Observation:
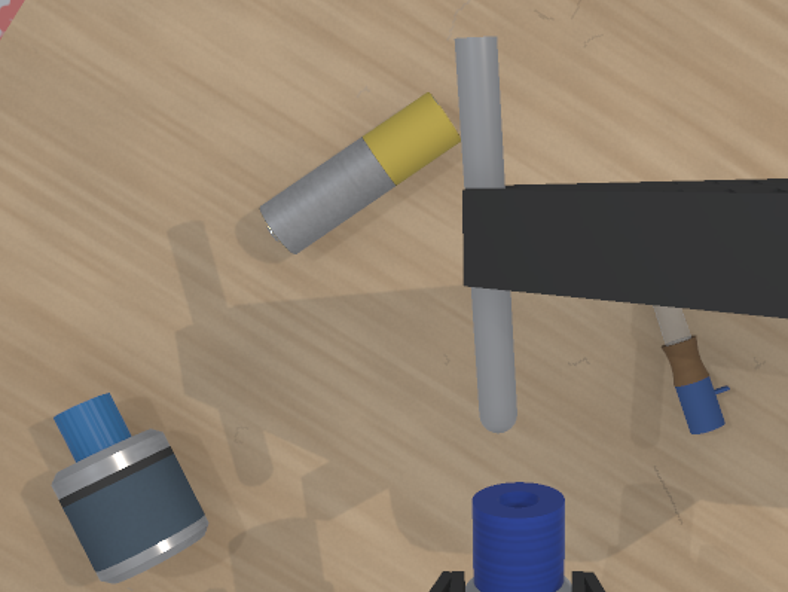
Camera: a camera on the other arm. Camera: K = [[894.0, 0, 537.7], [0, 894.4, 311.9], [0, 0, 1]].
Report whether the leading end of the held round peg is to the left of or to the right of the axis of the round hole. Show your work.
Leading end at (499, 431), round hole at (518, 499)
Gap along the axis ≈ 11.3 mm
Pushed straight in, it lands at (499, 494)
Its miss has a component of 18.5 px to the left
Scale that way ≈ 5.9 px/mm
Offset = 18.5 / 5.9 = 3.1 mm
Answer: left
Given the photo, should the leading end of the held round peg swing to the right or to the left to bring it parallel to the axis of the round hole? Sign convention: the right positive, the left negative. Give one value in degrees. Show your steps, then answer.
Leading end at (499, 431)
50 mm back along its center line: (481, 129)
If it were straight, that would be at (496, 128)
The difference has a component of 14.9 px to the left
At about 6.43 px/mm, that's 14.9 / 6.43 = 2.3 mm
Its tail end leans asin(2.3 / 50) = 3° that way, so its leading end points to the right
Answer: -3
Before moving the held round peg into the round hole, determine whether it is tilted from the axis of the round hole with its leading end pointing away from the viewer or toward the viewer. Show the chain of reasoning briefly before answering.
If it were straight, the held round peg would be seen about 72° from end-on
It's seen about 67° from end-on
Its tail end leans 72 - 67 = 5° toward the viewer, so its leading end points away from the viewer
Answer: away
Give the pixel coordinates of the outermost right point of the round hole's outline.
(539, 499)
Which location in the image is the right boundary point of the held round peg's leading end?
(507, 430)
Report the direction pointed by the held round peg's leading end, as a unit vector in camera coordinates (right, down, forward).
[0.04, 0.96, 0.27]
